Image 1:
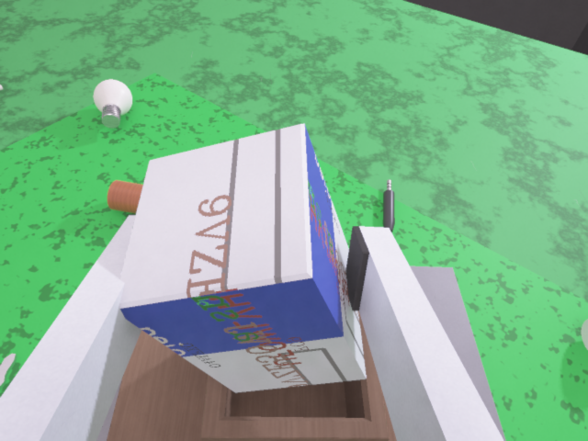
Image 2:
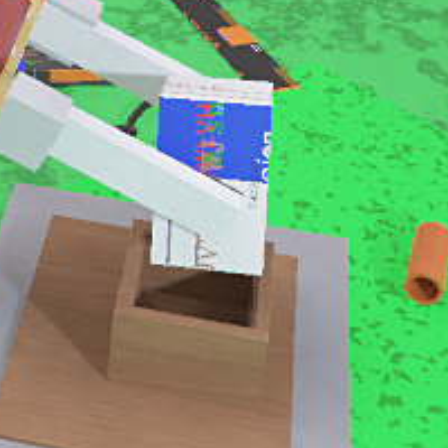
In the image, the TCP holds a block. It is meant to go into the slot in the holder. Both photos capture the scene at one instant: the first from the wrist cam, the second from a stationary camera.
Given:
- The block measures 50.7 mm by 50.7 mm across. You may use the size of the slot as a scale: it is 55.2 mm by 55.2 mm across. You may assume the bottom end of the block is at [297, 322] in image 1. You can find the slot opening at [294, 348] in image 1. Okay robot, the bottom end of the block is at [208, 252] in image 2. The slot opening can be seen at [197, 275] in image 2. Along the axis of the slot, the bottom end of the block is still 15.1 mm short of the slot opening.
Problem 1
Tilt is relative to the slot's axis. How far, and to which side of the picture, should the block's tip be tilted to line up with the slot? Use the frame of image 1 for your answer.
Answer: 20° to the left
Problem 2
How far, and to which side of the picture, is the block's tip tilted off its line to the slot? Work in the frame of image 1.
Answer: 20° to the right
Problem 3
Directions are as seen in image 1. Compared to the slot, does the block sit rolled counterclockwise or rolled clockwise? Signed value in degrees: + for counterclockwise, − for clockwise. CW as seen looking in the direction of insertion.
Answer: 0
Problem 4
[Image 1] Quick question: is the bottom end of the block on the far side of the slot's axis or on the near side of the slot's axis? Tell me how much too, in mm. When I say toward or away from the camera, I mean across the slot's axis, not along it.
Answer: 4.0 mm to the far side
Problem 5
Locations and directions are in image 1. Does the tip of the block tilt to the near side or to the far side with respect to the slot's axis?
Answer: far side
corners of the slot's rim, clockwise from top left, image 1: [235, 291], [351, 294], [365, 416], [224, 414]
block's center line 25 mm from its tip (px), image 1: [278, 296]
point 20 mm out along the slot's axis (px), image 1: [298, 326]
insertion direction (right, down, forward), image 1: [-0.07, 0.66, 0.75]
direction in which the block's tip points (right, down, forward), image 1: [0.28, 0.57, 0.77]
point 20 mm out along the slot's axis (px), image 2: [201, 243]
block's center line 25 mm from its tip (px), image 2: [211, 201]
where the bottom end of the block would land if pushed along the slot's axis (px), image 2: [205, 277]
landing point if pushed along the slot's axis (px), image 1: [294, 339]
